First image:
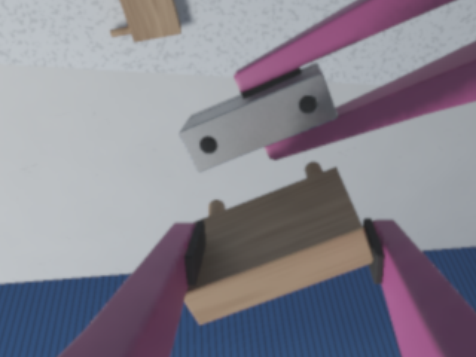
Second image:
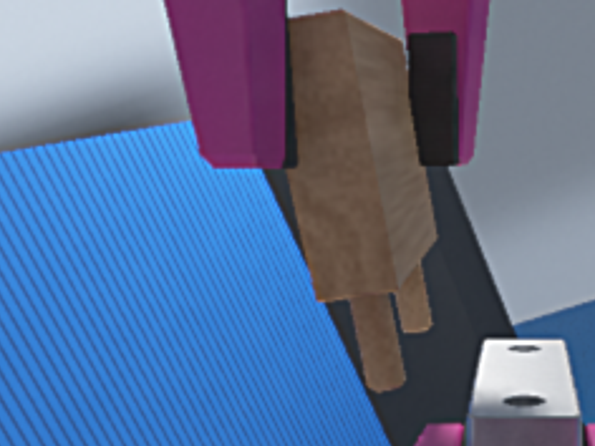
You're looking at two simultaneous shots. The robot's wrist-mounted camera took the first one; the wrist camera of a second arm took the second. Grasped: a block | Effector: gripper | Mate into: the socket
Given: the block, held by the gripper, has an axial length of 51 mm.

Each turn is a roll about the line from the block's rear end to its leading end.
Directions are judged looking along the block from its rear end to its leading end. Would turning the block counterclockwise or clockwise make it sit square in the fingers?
Clockwise
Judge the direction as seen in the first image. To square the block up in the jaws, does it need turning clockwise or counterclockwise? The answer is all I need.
Clockwise
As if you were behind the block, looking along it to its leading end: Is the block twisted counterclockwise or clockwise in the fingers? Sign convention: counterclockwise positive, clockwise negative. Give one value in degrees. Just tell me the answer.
+20
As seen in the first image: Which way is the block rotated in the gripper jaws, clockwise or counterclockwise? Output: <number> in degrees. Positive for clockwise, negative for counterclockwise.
-20
